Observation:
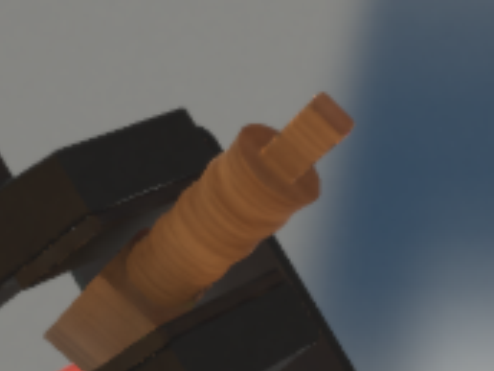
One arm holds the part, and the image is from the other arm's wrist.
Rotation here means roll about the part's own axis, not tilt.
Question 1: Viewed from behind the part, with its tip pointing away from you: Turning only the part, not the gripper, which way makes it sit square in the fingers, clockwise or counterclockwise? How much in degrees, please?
18 degrees counterclockwise
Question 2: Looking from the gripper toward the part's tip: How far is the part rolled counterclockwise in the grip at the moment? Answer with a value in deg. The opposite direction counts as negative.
-18
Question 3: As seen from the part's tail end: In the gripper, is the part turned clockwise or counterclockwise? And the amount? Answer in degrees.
18 degrees clockwise
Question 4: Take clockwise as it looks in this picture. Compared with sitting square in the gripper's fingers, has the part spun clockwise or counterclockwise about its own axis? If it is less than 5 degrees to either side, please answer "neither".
counterclockwise
